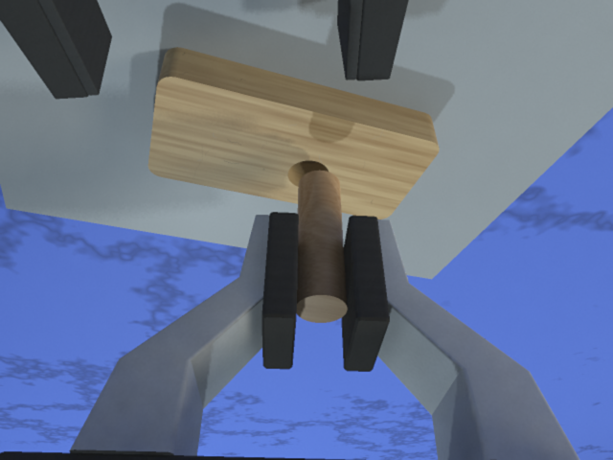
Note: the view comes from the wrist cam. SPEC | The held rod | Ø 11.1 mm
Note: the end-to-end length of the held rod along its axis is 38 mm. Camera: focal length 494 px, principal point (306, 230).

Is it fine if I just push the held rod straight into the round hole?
No. Tilt the held rod's tail end 5° away from the camera, pivoting on its tip. Shift the held rod 2.8 mm left and 7.4 mm away from the camera. Then push it straight in.
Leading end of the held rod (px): (319, 186)
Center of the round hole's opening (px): (308, 175)
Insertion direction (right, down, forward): [-0.02, -0.81, 0.59]
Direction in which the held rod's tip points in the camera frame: [0.01, -0.75, 0.66]
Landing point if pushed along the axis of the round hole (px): (317, 156)
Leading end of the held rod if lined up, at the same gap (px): (309, 204)
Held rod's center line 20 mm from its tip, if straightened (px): (321, 248)
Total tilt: 6°
